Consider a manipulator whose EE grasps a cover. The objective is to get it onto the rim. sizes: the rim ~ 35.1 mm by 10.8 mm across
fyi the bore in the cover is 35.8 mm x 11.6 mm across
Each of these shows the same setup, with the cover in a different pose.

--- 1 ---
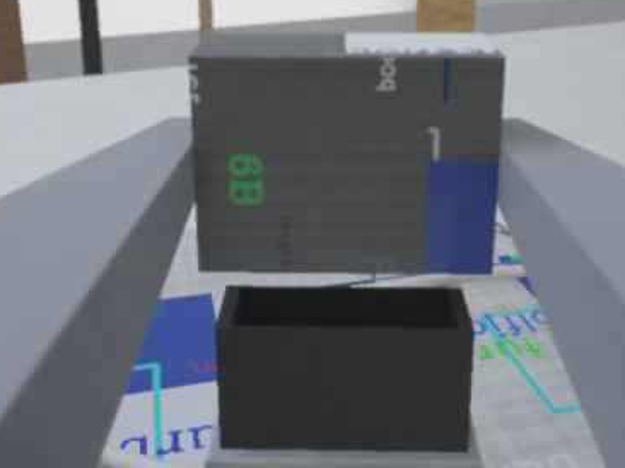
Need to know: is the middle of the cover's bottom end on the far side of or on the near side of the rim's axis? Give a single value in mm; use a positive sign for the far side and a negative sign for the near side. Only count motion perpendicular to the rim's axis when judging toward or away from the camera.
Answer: 0.0
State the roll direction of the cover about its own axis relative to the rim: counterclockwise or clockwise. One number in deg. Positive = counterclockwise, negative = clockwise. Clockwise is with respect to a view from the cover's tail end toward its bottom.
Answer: 0
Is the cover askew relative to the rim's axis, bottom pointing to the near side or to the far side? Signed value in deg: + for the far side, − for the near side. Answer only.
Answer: 0
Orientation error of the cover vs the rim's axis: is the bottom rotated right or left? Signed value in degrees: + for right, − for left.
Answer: 0
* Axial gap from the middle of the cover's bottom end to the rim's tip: 9.2 mm

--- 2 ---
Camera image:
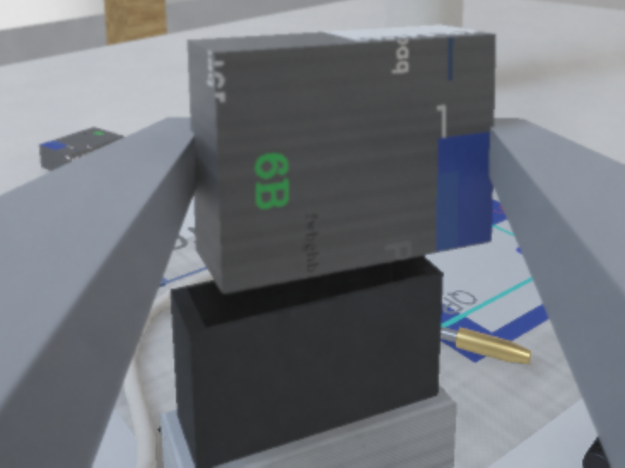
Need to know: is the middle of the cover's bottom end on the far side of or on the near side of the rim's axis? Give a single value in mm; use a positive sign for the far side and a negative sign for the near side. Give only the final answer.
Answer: 3.5
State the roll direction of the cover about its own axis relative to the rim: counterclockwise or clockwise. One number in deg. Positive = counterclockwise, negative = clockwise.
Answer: -1
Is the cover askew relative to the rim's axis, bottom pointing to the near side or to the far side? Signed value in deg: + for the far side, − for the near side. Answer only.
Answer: -6
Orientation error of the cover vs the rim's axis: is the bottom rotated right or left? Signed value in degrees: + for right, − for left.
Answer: 1
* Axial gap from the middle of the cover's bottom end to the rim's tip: 3.0 mm

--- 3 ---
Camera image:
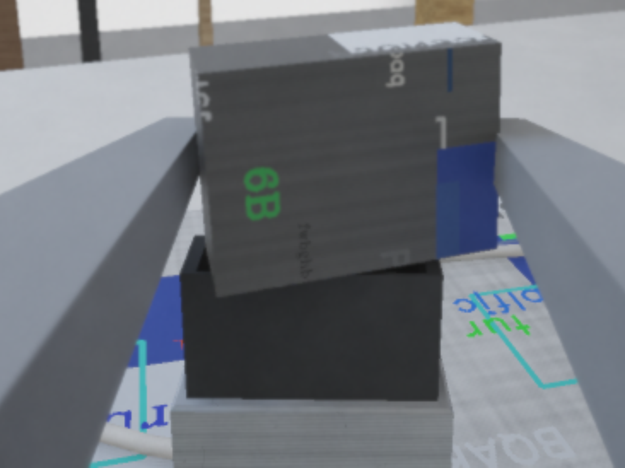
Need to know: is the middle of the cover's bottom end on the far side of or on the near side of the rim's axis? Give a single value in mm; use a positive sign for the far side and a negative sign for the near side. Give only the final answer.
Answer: 0.0
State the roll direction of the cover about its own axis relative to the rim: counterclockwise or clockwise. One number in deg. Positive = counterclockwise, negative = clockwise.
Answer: 15
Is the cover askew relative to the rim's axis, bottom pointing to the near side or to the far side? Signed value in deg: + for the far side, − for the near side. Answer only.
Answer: 0
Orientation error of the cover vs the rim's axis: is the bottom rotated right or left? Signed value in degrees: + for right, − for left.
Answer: 2
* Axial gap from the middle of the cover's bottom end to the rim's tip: 0.9 mm

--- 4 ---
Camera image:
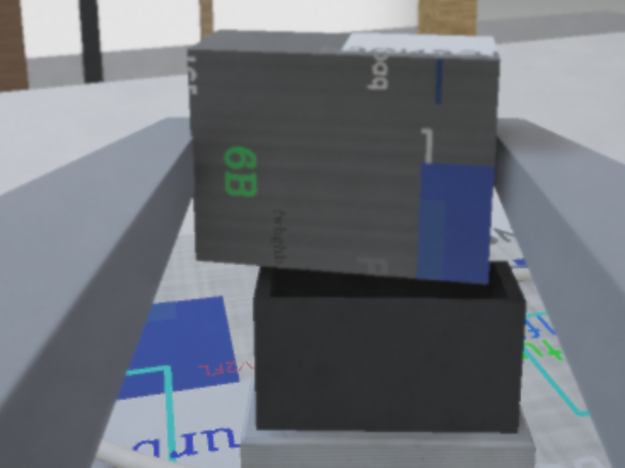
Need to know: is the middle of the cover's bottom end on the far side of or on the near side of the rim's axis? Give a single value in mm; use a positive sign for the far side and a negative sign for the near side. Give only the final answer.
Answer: 3.0
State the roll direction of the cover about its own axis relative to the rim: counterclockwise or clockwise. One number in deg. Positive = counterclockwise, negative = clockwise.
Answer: -8
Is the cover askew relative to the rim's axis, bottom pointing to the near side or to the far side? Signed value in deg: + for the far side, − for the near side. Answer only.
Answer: 0
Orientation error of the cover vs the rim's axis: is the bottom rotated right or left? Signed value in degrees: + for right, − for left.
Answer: 0
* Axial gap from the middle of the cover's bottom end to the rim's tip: 2.8 mm

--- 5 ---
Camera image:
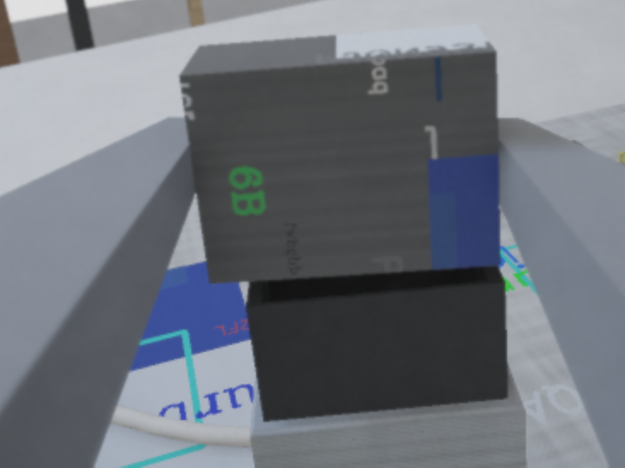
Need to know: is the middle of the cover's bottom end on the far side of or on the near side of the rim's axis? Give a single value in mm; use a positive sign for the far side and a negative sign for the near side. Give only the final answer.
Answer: 0.1
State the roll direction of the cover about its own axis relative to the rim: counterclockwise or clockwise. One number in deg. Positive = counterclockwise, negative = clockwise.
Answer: -2
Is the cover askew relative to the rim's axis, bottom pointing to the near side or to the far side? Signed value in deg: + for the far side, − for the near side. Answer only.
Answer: -2
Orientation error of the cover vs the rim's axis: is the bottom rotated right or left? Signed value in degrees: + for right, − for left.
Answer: -1
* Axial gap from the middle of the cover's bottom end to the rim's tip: 3.9 mm

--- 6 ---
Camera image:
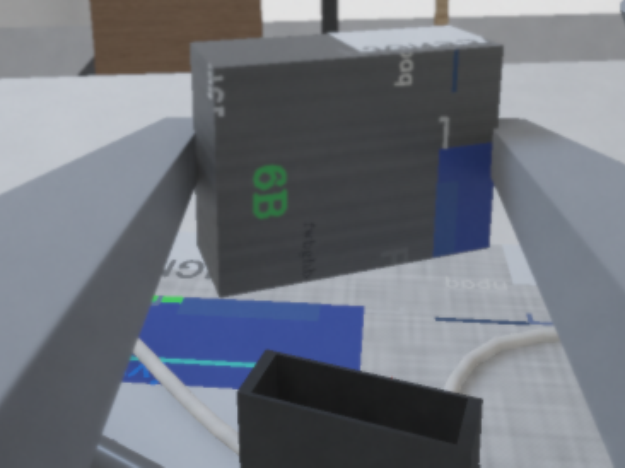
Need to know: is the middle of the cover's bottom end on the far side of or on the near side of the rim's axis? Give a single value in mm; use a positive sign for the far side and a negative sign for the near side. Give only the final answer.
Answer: -1.0
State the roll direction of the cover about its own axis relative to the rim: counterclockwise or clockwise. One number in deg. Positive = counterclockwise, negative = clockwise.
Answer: 40
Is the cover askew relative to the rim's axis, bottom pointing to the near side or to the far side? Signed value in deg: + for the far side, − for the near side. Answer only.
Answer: -1
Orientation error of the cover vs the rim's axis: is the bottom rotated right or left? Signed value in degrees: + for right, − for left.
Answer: -1
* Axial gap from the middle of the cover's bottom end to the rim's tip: 24.9 mm

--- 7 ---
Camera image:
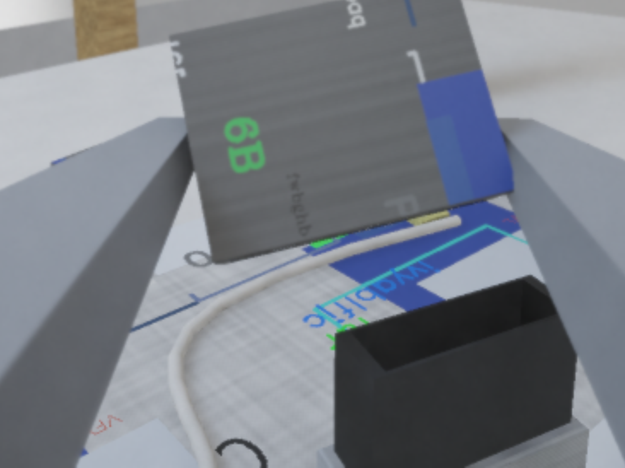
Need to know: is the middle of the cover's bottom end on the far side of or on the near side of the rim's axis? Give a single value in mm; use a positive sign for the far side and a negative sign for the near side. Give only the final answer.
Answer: -7.3
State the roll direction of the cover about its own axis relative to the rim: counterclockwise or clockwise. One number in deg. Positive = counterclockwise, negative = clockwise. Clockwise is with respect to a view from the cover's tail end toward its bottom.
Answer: -20
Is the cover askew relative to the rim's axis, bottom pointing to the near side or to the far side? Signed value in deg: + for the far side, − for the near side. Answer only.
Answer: -27
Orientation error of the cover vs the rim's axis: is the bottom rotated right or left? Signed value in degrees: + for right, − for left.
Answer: 17
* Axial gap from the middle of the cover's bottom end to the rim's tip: 16.9 mm

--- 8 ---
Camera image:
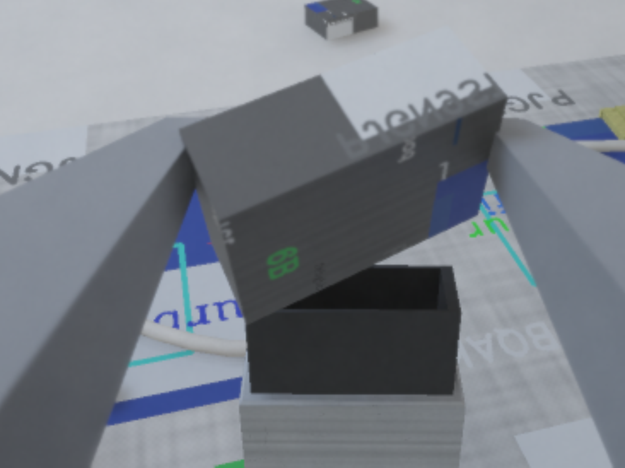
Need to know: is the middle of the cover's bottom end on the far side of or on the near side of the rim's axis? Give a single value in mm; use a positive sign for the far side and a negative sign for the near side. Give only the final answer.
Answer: -4.6
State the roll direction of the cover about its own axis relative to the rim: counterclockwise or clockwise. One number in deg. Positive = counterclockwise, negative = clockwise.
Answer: 26
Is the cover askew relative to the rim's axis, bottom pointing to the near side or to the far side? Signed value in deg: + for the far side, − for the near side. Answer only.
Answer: 21
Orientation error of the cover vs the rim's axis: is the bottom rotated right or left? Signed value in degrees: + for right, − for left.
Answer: 0
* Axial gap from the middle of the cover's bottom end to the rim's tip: 16.2 mm
